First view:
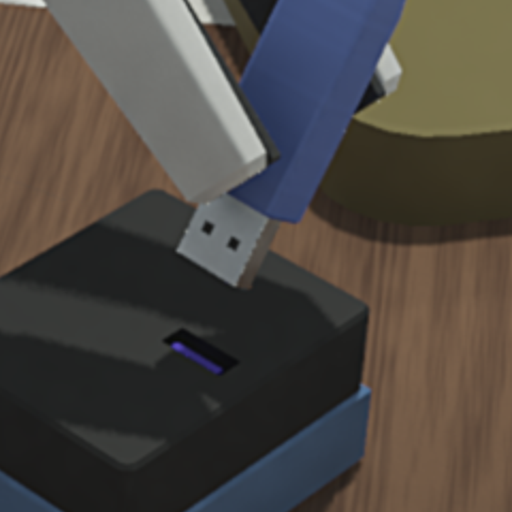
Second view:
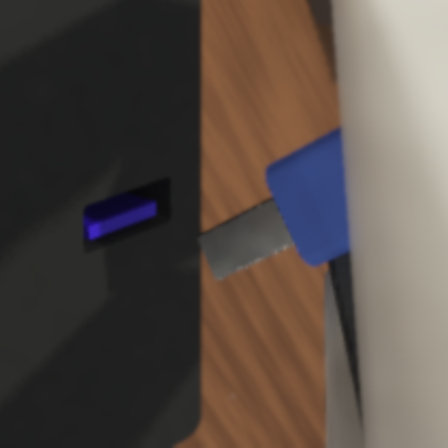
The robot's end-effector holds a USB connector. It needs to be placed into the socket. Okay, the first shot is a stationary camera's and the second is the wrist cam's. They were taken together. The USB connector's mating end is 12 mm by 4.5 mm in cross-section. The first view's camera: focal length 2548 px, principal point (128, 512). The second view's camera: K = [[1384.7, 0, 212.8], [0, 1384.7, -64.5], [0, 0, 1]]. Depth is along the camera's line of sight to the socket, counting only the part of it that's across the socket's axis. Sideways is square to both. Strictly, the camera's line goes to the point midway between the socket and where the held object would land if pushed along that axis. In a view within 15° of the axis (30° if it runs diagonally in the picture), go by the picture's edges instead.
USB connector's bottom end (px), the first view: (212, 271)
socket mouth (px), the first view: (200, 351)
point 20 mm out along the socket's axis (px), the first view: (207, 246)
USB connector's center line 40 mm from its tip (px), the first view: (329, 29)
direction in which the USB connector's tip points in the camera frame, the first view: [-0.42, 0.87, 0.26]
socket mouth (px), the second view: (128, 214)
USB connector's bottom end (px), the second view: (245, 241)
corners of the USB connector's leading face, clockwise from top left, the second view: (194, 236), (273, 203), (293, 245), (214, 282)
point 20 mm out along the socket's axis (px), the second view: (279, 265)
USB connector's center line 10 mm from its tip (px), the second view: (317, 205)
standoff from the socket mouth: 15 mm
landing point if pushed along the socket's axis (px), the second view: (132, 204)
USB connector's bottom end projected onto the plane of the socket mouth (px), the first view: (207, 350)

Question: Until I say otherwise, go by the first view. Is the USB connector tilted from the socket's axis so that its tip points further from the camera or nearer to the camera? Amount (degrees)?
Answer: nearer, 25.7 degrees

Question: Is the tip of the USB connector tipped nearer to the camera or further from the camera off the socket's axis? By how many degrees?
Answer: nearer, 25.7 degrees

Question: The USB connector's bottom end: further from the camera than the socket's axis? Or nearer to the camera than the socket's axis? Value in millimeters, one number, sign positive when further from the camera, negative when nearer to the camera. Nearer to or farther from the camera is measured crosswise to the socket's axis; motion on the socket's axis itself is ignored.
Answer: 0

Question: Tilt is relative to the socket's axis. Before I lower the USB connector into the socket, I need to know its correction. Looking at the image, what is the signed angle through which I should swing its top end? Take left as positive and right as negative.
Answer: 22.3°

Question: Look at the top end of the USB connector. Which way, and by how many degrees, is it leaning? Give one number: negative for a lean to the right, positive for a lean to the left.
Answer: -22.3°
